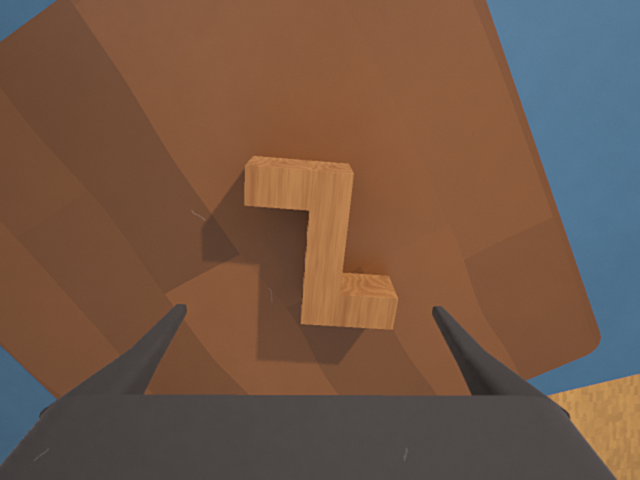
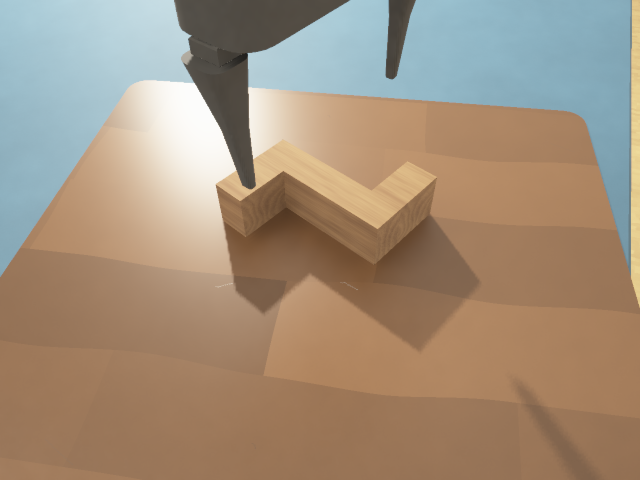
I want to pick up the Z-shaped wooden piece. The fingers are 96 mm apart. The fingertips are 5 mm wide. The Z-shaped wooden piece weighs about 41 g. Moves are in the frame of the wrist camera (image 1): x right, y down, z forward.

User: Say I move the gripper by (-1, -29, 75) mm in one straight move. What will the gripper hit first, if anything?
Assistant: The table
